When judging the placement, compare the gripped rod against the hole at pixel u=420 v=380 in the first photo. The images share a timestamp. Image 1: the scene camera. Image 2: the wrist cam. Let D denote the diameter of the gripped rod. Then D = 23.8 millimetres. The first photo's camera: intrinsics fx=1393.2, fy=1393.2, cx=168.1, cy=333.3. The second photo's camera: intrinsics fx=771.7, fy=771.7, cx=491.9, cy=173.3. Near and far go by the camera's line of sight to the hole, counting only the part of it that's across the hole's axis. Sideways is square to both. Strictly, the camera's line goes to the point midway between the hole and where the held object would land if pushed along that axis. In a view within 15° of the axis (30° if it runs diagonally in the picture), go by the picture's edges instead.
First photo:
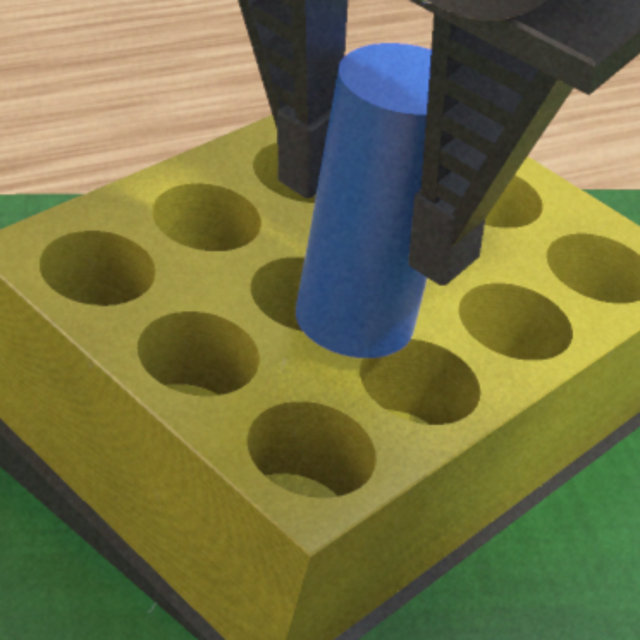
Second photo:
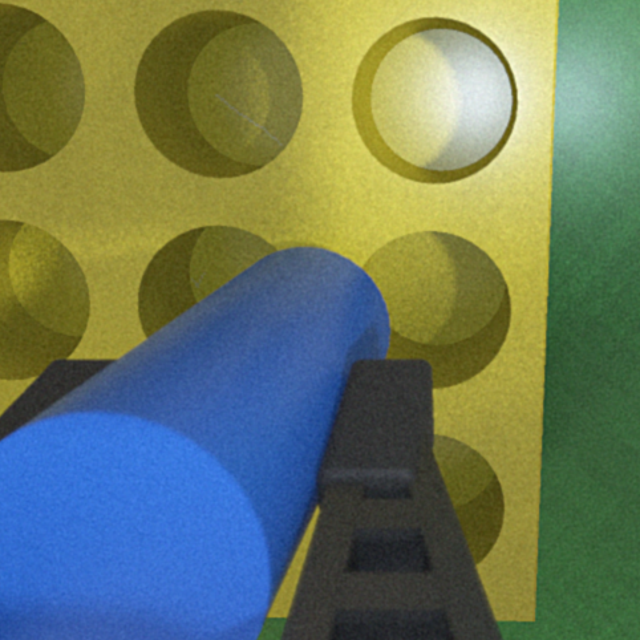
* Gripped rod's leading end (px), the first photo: [354, 318]
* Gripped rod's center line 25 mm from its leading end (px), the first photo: [376, 217]
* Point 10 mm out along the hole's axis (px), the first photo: [432, 343]
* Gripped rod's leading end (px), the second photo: [307, 328]
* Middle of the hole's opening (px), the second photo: [430, 310]
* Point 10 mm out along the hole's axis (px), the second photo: [425, 331]
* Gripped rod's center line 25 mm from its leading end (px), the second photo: [247, 400]
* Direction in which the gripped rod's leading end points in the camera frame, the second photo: [0.02, -0.12, 0.99]
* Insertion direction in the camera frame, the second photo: [-0.02, -0.10, 0.99]
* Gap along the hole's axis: 4 mm
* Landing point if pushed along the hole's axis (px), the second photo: [313, 319]
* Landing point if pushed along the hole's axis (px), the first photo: [350, 334]
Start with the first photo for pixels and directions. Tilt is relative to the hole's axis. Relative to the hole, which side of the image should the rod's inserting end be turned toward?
Left
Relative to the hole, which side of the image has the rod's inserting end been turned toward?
Right
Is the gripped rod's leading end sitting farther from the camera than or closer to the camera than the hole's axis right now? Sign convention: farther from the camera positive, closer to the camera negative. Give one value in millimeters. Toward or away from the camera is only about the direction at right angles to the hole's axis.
+7
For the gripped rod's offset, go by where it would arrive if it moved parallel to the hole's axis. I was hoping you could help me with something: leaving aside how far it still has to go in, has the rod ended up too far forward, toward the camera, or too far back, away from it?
back
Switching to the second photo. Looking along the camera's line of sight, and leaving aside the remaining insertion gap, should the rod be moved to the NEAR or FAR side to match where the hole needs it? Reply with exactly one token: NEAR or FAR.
NEAR
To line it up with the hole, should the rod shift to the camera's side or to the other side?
the camera's side
